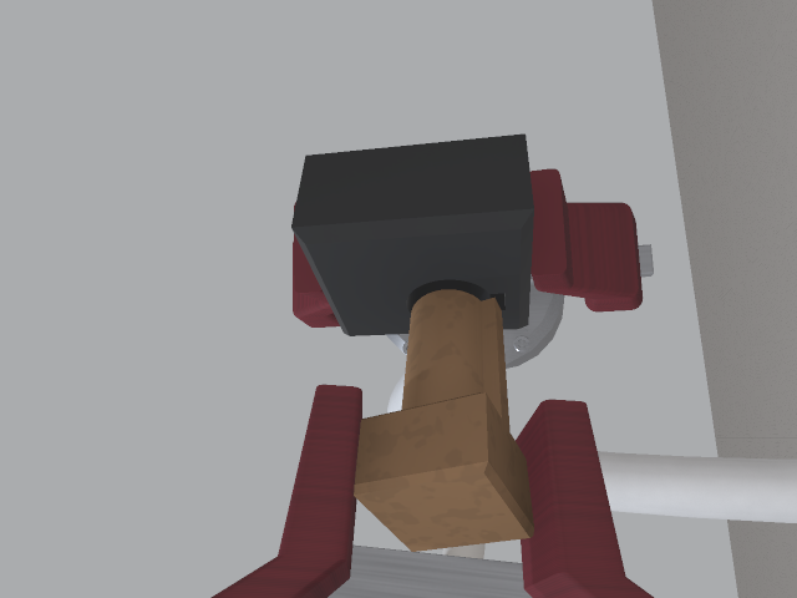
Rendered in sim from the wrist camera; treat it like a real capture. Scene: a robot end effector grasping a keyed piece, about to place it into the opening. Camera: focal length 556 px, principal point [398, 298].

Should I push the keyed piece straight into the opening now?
No. Tilt the keyed piece's back end 14 deg away from the camera, pivoting on its leading end. Twist it 18 deg clockwise, as seen from its back end. Then slide it straight in.
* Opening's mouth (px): [449, 304]
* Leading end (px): [449, 318]
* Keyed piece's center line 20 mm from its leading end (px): [447, 397]
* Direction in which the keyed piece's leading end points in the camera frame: [0.09, -0.68, 0.73]
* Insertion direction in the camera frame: [0.05, -0.83, 0.55]
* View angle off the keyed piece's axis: 45 deg
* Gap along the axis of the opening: 3.7 mm
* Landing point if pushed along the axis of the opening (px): [449, 302]
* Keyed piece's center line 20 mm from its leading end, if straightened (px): [449, 410]
